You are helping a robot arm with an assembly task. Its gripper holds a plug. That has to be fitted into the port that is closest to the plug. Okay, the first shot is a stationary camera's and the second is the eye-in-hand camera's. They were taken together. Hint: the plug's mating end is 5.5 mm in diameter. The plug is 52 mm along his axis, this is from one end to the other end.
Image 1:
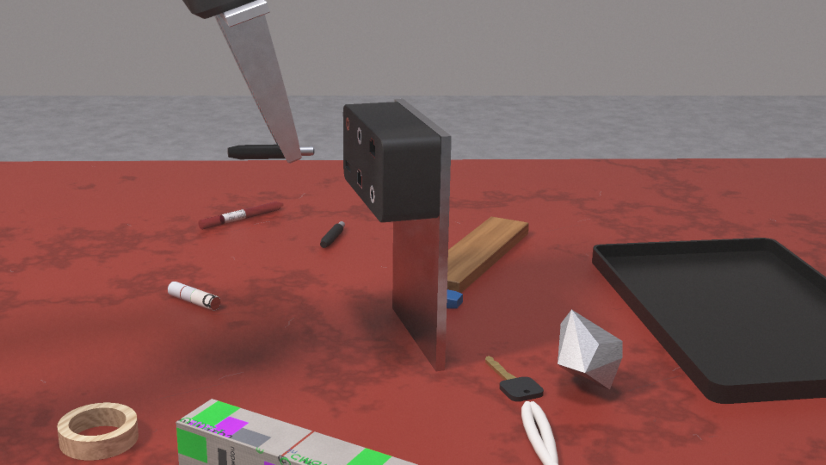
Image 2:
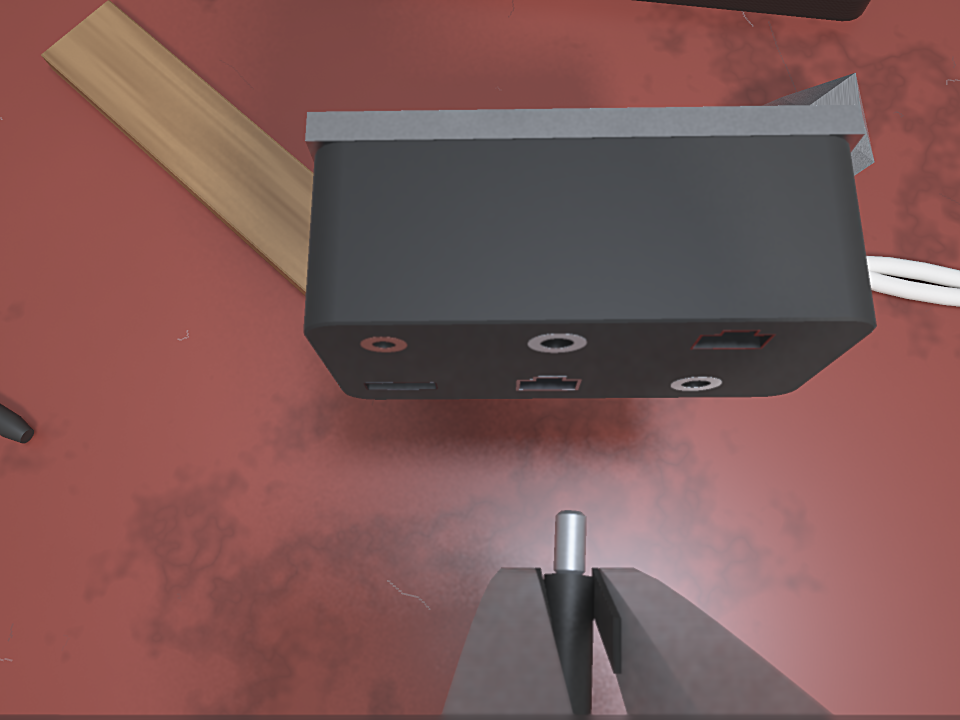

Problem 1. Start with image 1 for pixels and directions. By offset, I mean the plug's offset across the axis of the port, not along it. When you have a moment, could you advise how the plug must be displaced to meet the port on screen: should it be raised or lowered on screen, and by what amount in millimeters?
Raised, 7.5 mm
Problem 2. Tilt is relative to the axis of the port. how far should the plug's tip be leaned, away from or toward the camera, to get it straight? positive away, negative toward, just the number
+3.3°
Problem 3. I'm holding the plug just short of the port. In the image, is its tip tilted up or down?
Down
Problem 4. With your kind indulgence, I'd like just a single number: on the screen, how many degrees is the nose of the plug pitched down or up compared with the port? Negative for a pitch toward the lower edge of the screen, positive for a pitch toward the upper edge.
-2.7°
